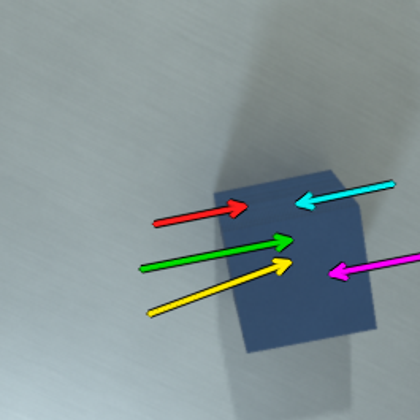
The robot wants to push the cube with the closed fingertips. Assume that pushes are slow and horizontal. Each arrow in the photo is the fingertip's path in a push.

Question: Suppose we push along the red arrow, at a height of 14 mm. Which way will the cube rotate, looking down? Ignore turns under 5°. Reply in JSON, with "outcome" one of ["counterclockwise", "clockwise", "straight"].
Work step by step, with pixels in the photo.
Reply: The push goes from (155, 224) to (243, 206).
In the photo, it goes mostly right.
The center of mass is at (290, 257). Projected to the push's height, it's at (287, 250).
The push's line passes above the center of mass.
Pushing right, above the center of mass, turns it clockwise.
Answer: {"outcome": "clockwise"}
